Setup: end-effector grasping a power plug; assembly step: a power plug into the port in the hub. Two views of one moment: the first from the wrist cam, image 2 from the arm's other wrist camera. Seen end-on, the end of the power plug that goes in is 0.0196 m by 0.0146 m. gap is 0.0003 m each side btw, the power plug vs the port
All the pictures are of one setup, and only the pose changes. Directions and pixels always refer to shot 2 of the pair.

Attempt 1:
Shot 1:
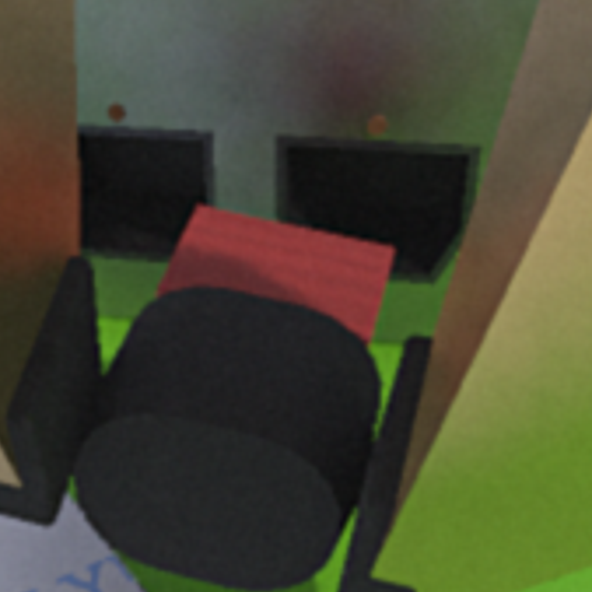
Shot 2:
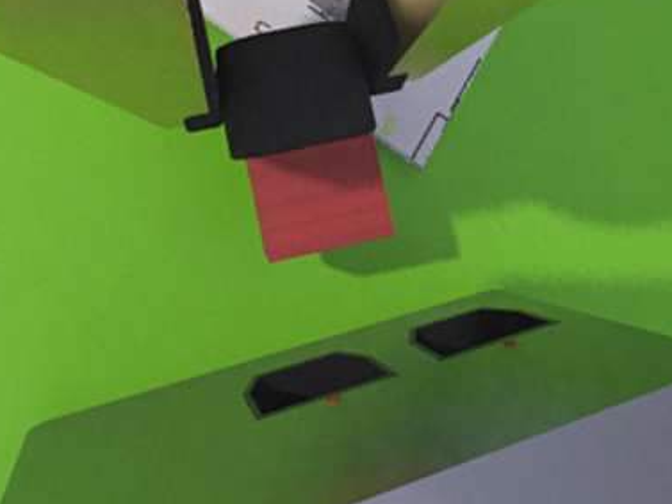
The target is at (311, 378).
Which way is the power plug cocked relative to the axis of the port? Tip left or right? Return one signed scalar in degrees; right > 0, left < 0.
0
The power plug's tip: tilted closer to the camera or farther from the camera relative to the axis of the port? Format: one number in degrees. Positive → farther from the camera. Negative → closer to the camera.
0
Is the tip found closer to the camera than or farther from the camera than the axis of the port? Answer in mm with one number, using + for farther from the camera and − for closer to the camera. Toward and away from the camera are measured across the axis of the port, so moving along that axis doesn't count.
0
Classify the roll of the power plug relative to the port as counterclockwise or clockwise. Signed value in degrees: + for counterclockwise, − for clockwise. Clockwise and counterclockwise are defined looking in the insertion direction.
-9
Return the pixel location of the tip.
(324, 243)
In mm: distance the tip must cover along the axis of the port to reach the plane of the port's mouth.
20 mm

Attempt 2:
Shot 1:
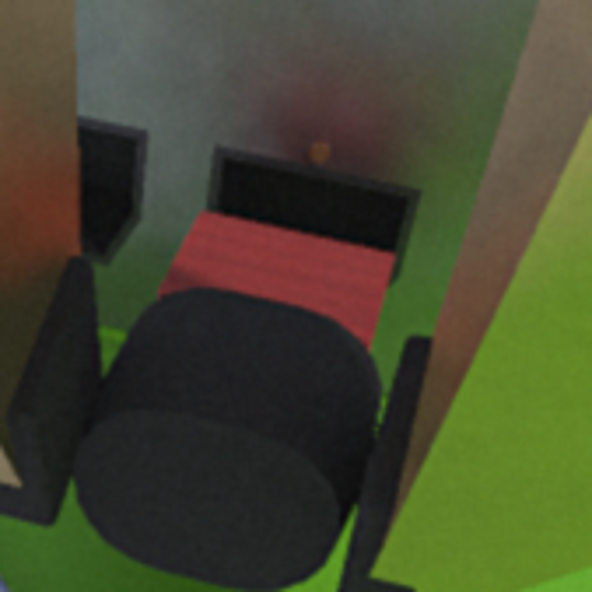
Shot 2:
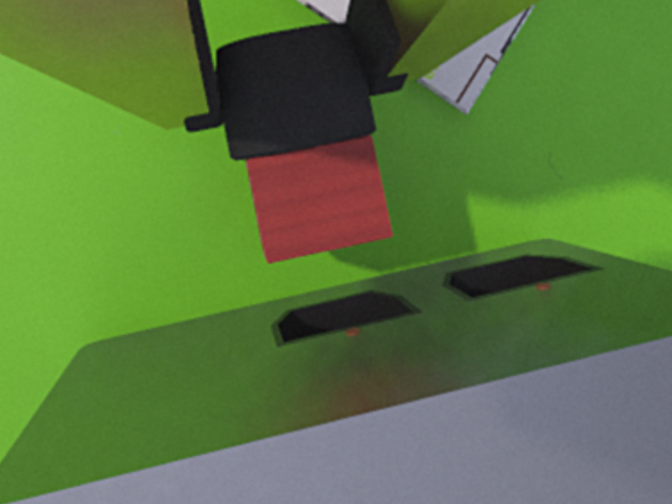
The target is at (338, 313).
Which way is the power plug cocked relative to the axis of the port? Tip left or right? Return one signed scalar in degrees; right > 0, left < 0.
0
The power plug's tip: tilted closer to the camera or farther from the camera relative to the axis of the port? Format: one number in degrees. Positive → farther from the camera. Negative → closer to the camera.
0
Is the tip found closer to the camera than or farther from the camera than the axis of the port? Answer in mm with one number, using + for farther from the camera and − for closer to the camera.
0
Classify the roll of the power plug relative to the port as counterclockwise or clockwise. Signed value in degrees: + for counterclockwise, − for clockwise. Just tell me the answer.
0
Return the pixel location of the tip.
(322, 243)
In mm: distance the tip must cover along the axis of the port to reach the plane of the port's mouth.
12 mm

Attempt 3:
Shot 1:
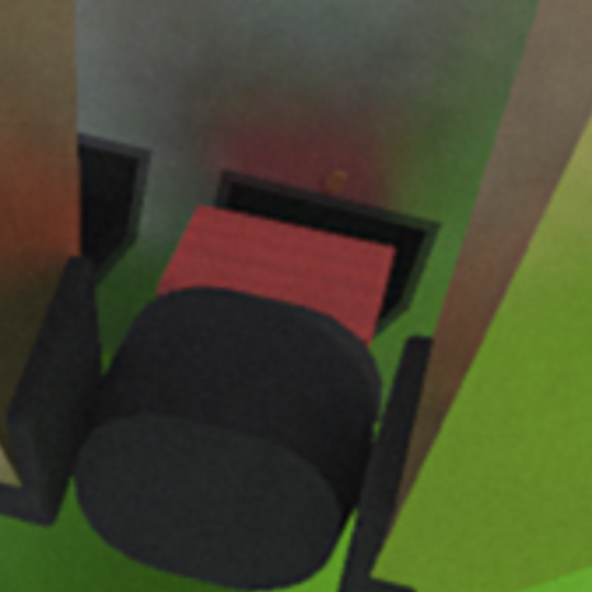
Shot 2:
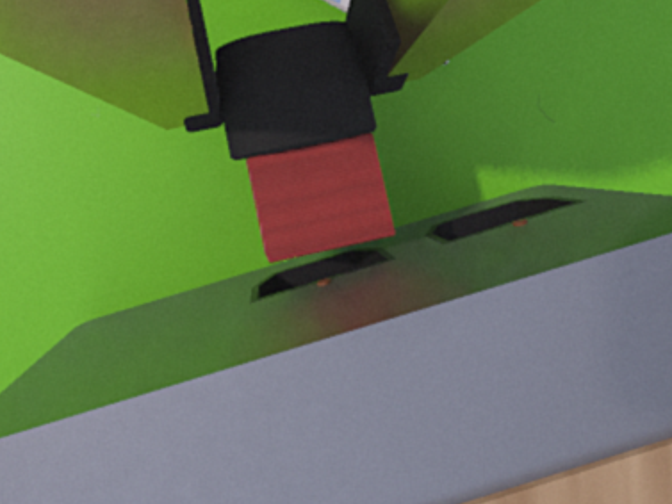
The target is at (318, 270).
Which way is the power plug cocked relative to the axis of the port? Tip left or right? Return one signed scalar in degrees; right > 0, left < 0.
-5
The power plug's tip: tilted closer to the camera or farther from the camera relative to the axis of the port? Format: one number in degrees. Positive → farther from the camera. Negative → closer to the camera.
0
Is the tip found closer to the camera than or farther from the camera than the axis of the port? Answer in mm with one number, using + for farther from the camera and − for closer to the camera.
1
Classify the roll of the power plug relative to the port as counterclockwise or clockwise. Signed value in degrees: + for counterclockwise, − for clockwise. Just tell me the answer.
4
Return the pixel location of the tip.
(324, 243)
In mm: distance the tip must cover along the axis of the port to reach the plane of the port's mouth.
4 mm

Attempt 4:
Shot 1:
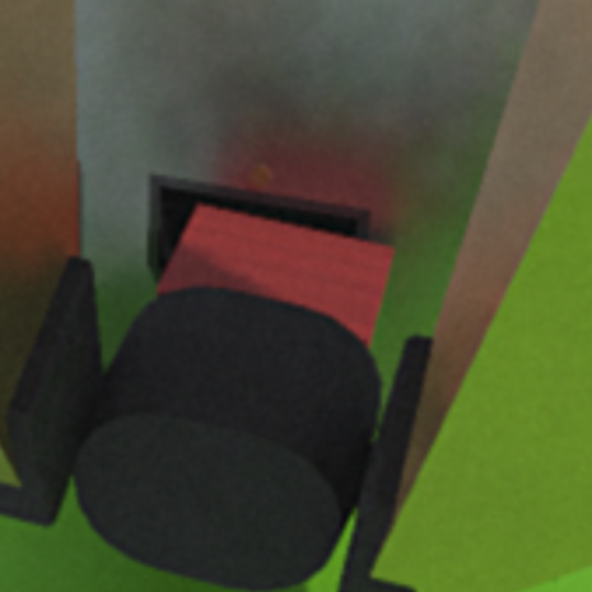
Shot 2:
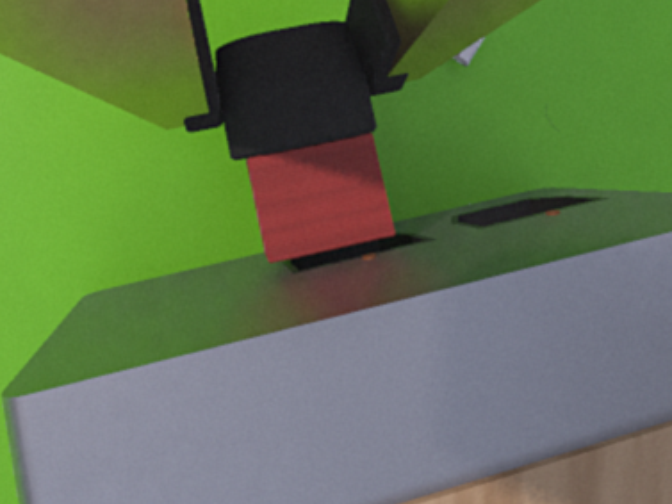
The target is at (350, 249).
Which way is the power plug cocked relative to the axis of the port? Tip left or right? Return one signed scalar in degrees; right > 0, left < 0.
0
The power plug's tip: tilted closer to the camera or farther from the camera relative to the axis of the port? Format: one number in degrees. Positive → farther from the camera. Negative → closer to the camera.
0
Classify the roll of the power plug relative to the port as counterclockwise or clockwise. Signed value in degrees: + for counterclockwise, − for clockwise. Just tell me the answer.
-3
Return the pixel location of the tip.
(324, 243)
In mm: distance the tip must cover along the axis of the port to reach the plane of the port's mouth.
2 mm

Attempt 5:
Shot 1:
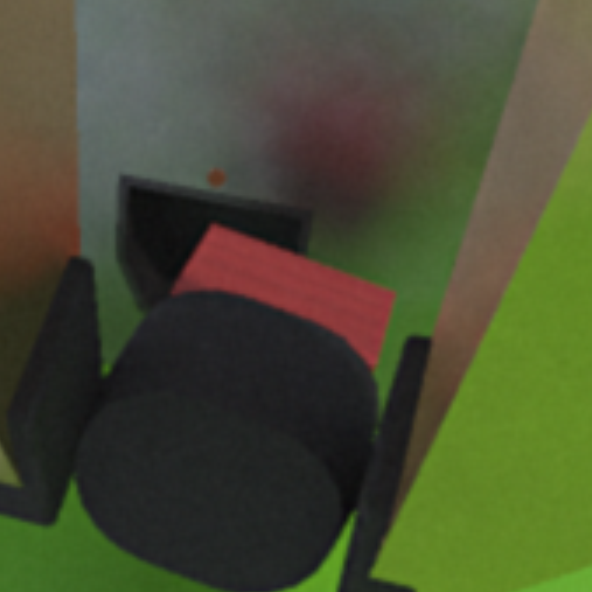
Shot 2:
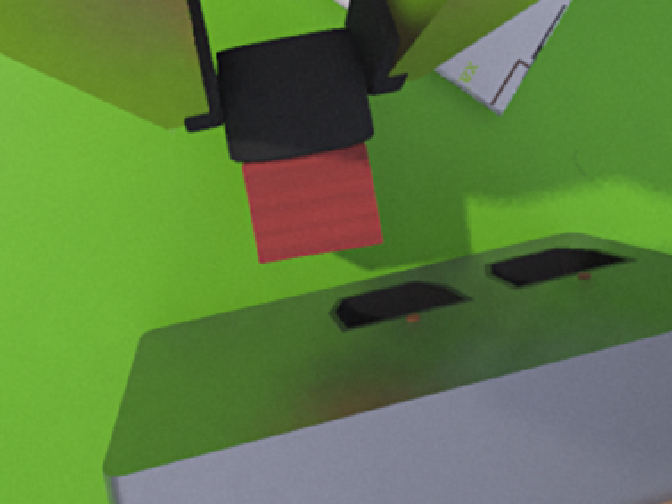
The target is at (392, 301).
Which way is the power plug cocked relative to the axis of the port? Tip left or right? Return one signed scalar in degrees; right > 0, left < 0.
-1
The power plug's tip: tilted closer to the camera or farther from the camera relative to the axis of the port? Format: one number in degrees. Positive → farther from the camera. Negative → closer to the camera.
5
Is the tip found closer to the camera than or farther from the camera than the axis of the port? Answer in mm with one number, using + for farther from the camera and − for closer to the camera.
-5
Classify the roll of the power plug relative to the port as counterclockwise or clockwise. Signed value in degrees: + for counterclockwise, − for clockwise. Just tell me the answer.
-10
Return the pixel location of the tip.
(318, 241)
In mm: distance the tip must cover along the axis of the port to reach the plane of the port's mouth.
14 mm
